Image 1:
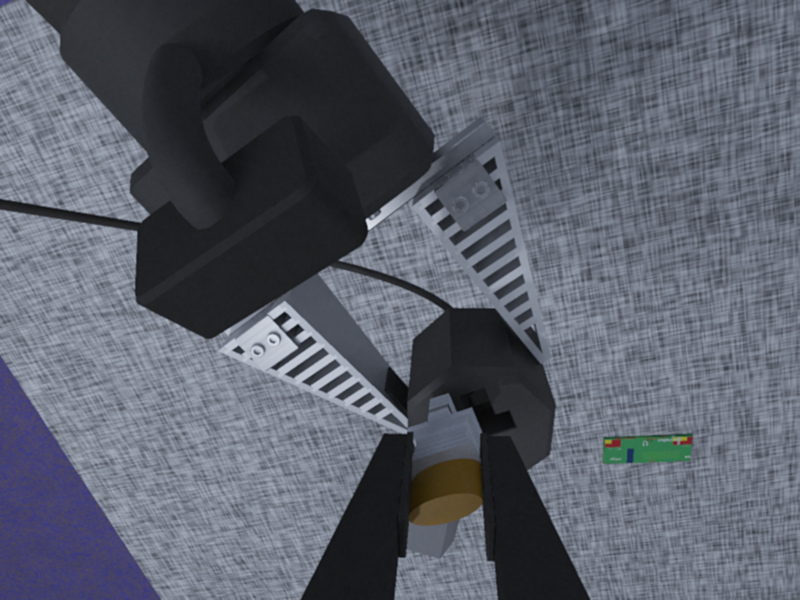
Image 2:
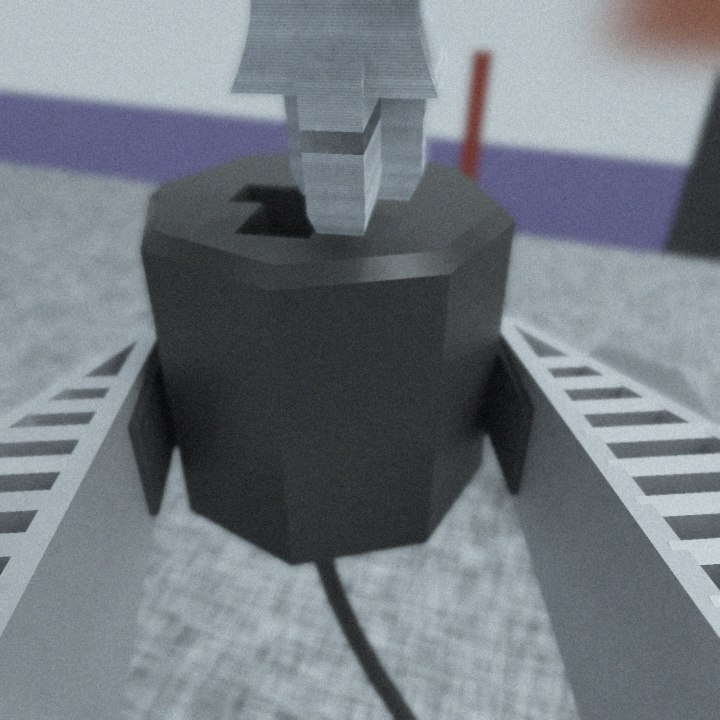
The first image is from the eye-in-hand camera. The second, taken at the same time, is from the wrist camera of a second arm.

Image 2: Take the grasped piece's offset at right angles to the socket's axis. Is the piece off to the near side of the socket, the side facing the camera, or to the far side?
near

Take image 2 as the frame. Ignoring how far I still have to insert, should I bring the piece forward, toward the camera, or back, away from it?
I should bring it back.

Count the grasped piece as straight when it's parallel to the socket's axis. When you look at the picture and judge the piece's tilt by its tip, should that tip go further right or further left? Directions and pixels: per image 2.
The tip should go further left.

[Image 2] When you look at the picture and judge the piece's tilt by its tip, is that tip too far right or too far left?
The tip is too far right.

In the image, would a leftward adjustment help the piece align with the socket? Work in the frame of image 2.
Yes

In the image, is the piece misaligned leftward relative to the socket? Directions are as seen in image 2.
No

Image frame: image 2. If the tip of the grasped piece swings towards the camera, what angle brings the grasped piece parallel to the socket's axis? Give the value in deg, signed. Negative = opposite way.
7

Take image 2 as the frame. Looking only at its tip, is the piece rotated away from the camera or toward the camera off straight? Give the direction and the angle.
Away from the camera, 7°
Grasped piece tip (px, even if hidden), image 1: (448, 413)
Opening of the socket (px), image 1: (480, 414)
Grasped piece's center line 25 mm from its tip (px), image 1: (447, 453)
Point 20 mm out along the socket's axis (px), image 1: (484, 451)
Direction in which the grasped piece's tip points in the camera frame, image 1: [0.10, -0.30, 0.95]
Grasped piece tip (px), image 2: (351, 207)
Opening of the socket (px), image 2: (292, 209)
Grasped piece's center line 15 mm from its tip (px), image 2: (345, 83)
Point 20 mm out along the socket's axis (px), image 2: (284, 52)
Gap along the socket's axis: 3.2 mm
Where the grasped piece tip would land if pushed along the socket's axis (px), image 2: (351, 231)
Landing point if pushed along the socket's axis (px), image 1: (448, 407)
